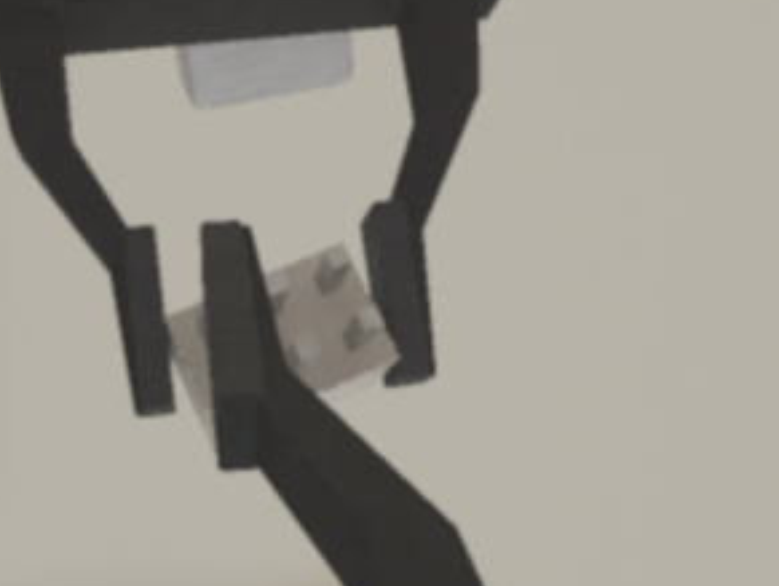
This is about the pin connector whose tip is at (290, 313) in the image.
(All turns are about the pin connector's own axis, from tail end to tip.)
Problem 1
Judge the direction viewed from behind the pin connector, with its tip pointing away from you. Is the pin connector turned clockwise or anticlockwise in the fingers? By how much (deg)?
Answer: clockwise, 17°
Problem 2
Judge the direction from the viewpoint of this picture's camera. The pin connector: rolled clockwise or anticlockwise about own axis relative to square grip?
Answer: anticlockwise
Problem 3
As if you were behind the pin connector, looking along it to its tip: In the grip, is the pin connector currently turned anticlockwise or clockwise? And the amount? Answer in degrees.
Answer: clockwise, 17°
